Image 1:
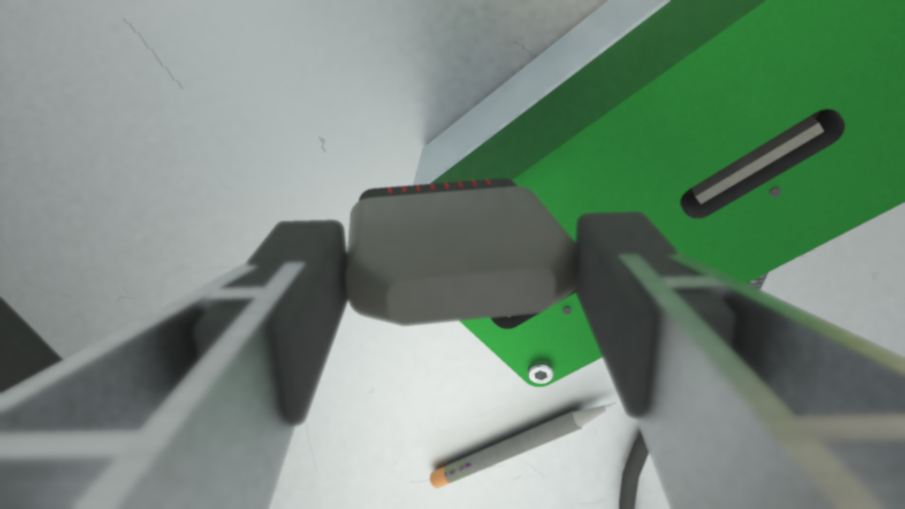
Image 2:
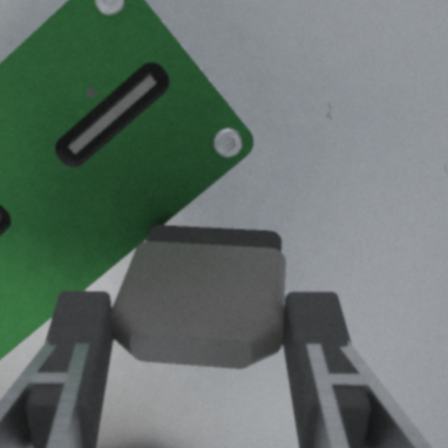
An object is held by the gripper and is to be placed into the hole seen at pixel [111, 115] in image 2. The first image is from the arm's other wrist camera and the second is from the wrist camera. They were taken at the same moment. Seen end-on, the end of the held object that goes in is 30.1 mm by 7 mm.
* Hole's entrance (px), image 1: (549, 291)
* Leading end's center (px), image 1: (439, 200)
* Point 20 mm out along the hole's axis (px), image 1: (554, 355)
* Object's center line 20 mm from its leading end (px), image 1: (452, 239)
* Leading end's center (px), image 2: (214, 240)
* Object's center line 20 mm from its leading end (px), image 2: (204, 289)
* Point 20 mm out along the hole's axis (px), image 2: (107, 130)
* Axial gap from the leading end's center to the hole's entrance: 7.6 mm
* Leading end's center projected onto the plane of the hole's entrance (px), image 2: (211, 230)
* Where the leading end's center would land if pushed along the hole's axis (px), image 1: (442, 181)
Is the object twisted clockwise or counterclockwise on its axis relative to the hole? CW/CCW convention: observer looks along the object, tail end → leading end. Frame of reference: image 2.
Clockwise
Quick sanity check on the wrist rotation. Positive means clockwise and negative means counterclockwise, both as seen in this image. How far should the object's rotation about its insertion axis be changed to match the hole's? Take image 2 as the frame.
-39°
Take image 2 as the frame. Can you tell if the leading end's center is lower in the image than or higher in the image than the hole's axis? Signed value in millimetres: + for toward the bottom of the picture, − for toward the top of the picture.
26.9
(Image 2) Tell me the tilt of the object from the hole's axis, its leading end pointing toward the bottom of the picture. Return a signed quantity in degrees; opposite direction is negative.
-12
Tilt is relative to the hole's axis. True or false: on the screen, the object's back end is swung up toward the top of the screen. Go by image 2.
False
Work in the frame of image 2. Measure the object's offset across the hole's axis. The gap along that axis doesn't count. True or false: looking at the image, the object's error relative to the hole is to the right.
True
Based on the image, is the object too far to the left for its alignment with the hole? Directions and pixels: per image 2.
No
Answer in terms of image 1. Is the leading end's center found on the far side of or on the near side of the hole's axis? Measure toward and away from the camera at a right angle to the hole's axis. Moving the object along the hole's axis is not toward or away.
Near side
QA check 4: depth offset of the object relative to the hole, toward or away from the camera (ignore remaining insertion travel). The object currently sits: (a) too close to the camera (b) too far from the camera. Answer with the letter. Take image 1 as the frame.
a
